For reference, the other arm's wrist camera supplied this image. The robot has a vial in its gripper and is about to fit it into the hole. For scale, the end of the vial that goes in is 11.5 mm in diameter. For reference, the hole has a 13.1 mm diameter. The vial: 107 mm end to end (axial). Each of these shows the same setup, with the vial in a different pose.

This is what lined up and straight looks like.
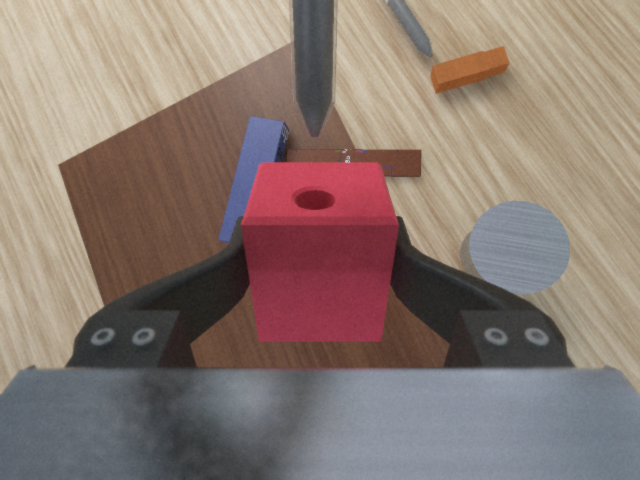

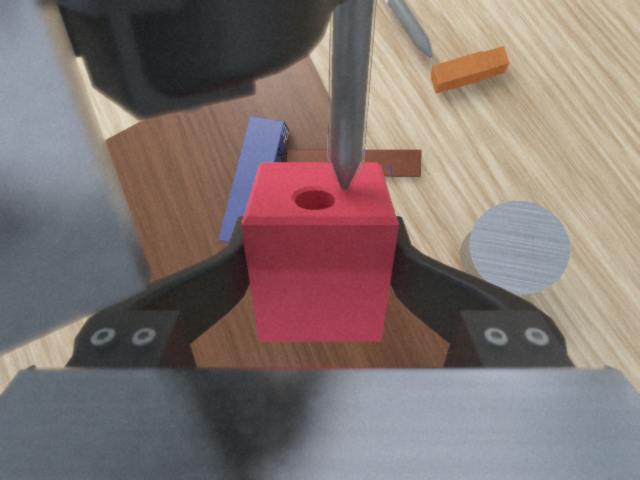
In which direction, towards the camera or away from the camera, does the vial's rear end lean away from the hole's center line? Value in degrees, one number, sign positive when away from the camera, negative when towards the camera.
0
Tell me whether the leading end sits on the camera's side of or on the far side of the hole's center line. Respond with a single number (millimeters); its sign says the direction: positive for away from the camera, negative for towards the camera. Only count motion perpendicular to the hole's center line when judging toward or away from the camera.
4.8
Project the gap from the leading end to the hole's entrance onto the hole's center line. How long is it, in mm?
0.2 mm

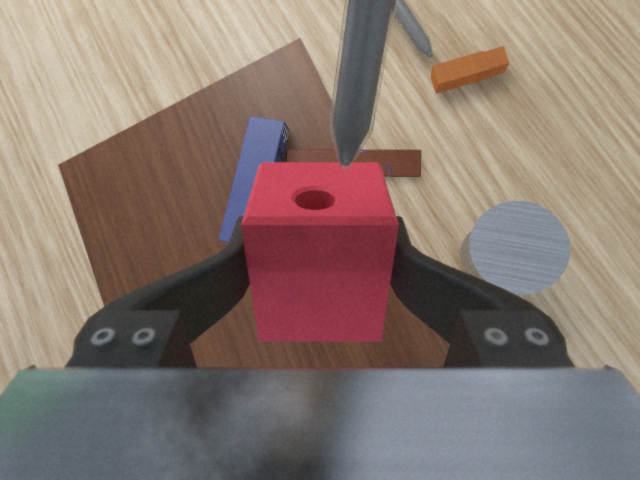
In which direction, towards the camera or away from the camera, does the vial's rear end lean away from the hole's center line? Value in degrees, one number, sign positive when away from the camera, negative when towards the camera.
8
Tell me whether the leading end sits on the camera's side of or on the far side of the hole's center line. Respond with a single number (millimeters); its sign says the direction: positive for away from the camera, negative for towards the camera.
-9.9
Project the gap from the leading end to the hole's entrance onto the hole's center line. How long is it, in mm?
15.2 mm

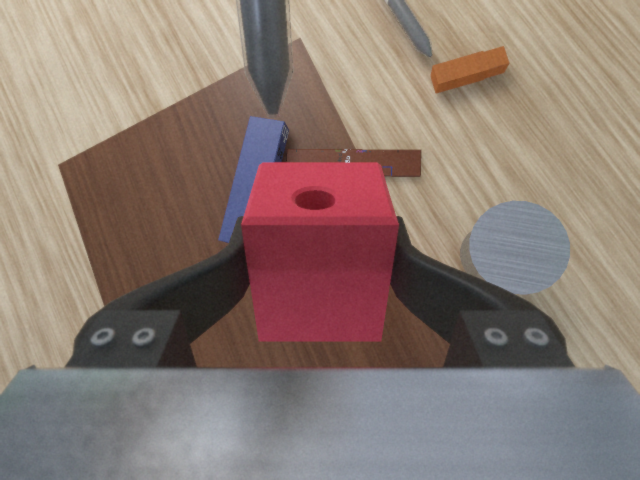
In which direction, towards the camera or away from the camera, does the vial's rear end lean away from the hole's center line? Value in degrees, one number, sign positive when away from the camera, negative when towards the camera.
3
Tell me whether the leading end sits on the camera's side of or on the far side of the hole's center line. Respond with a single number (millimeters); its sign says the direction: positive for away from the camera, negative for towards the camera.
-8.9
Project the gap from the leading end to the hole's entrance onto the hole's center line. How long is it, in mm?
28.9 mm

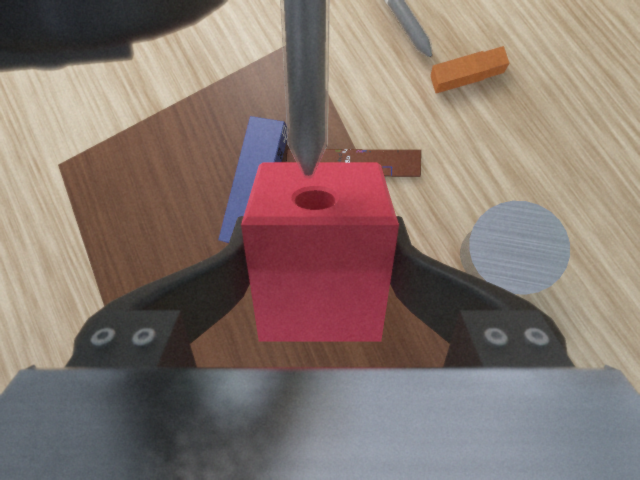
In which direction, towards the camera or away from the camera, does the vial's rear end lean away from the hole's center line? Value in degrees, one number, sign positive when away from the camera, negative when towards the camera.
0
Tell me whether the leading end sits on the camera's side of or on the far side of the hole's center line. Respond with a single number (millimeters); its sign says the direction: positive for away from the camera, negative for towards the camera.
-1.5
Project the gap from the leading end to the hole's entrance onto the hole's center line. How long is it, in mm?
8.2 mm

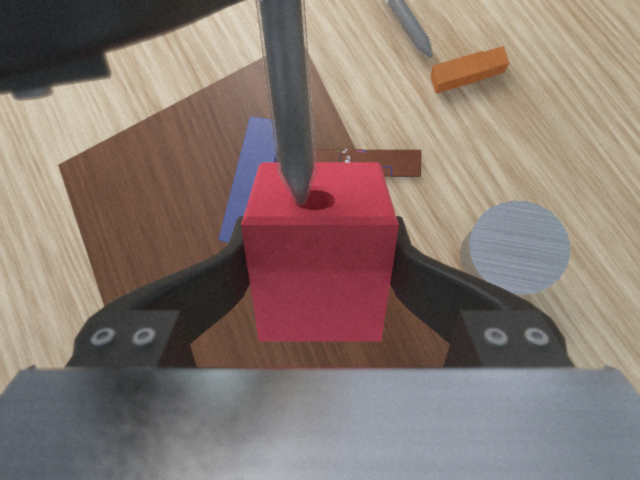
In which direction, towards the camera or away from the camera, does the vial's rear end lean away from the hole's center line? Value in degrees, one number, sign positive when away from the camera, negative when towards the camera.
5
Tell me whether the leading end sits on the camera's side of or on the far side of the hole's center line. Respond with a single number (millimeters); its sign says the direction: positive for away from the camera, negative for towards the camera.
-4.0
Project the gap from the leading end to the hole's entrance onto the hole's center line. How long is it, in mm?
0.3 mm

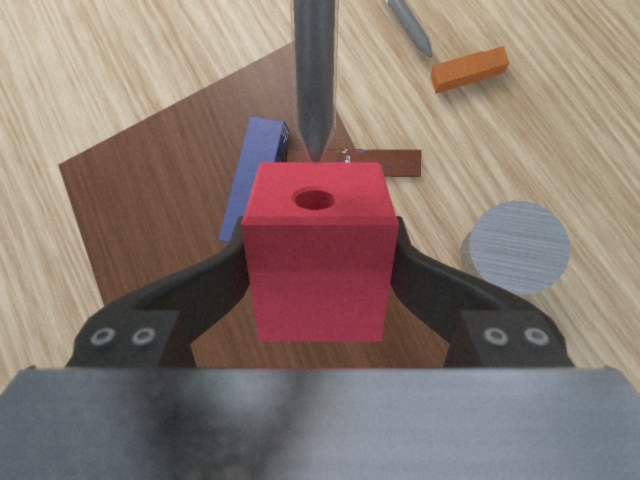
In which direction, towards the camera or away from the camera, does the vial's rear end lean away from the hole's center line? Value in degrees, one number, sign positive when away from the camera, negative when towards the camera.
0
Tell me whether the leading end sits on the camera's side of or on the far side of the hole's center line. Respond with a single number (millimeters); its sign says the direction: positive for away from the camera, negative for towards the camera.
-0.3
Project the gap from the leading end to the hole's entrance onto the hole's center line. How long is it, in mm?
12.0 mm

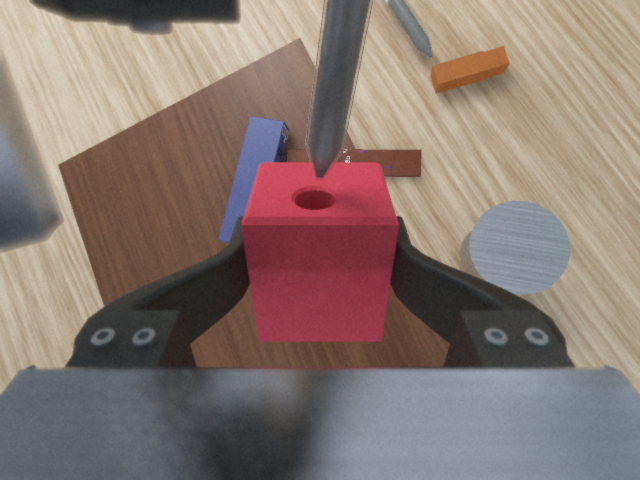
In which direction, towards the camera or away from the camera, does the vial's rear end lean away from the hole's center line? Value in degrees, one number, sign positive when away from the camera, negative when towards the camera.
-3
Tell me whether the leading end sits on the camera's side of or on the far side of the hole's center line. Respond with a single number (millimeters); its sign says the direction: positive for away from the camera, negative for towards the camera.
1.7
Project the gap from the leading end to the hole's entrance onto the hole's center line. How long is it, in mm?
5.9 mm
